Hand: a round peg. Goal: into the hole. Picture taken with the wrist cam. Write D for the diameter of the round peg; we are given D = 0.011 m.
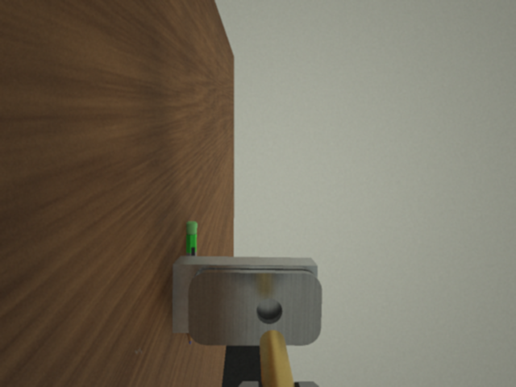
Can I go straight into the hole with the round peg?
Yes. It's lined up and straight, so guide it straight in.
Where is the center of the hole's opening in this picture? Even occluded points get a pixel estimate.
(269, 311)
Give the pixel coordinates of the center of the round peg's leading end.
(272, 342)
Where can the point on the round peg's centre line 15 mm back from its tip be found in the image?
(275, 366)
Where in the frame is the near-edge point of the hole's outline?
(267, 298)
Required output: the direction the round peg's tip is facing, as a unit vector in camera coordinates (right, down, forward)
[-0.03, -0.05, 1.00]
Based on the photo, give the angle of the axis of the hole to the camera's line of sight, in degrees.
26
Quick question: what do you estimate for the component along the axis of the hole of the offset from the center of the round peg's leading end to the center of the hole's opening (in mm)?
28.4
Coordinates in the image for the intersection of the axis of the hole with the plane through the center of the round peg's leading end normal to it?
(274, 343)
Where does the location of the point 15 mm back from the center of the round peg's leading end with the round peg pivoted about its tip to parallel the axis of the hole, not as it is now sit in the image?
(275, 366)
